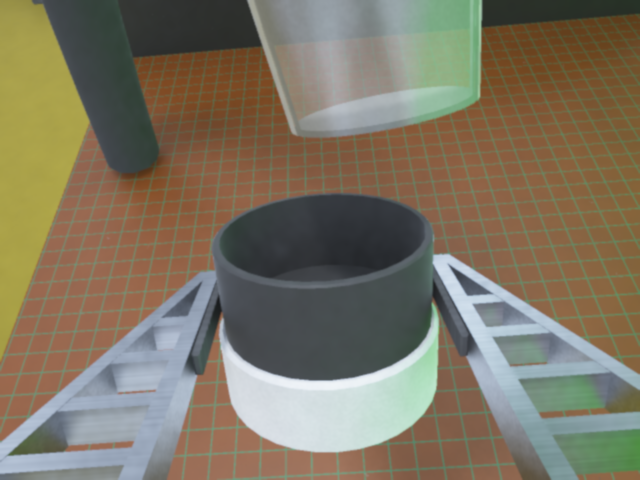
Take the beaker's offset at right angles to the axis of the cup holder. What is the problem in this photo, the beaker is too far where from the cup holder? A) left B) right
B
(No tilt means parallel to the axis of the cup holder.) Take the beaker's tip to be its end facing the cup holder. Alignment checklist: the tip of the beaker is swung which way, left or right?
right
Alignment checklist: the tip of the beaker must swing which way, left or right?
left
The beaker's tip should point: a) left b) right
a
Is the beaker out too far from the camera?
Yes
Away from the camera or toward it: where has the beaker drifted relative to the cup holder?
Away from it
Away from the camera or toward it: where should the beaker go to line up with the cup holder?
Toward it
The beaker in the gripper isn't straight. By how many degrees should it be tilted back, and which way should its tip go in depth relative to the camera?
3°, tip away from the camera
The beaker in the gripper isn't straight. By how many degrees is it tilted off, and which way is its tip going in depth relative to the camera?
3°, tip toward the camera
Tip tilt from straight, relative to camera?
3° toward the camera.
